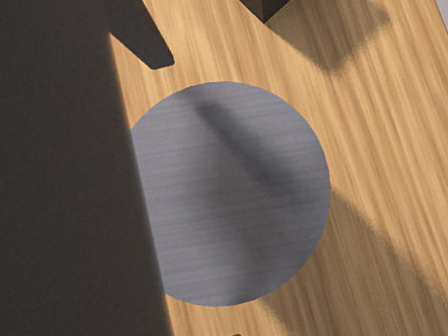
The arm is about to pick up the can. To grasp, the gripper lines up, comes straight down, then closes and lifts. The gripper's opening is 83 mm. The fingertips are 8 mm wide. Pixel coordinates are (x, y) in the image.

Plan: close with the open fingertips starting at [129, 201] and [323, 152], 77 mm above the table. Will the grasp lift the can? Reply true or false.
true
